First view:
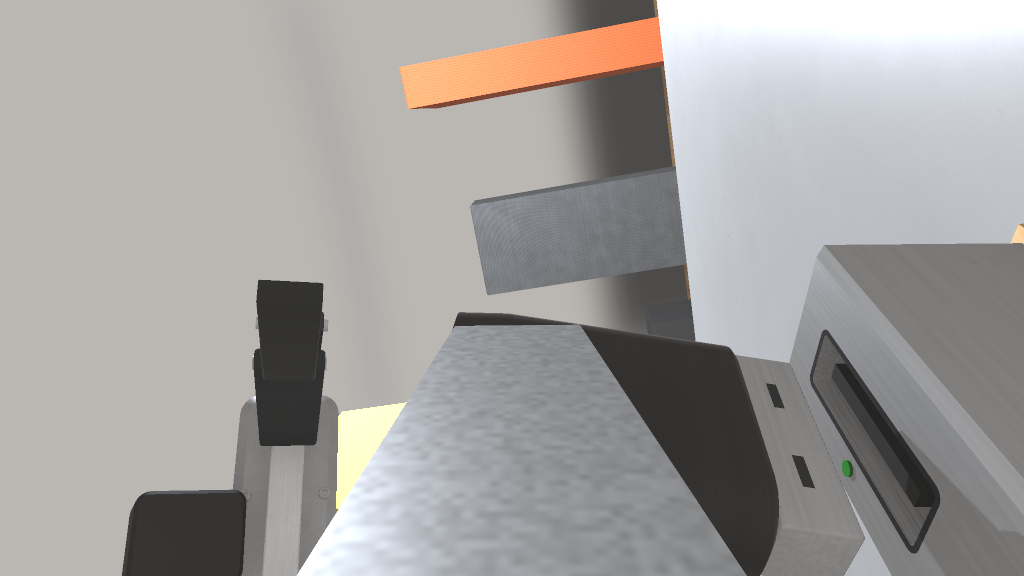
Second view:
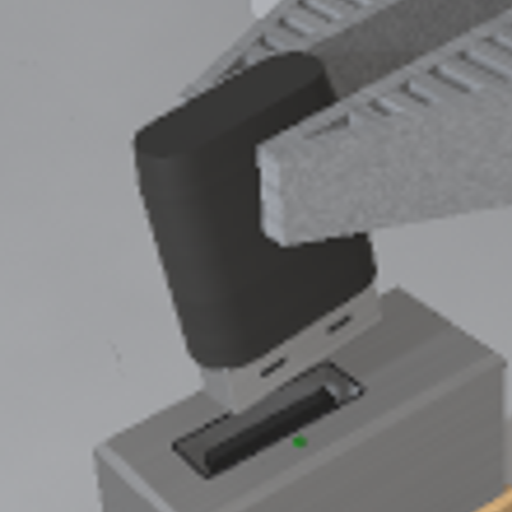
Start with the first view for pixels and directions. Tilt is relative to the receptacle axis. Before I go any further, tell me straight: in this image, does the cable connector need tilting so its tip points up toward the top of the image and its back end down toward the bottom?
Yes
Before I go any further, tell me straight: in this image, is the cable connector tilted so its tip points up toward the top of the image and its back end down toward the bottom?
No
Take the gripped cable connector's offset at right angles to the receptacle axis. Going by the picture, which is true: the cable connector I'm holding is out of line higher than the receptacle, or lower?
lower
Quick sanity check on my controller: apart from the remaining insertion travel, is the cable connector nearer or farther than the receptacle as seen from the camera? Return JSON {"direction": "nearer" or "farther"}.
{"direction": "nearer"}
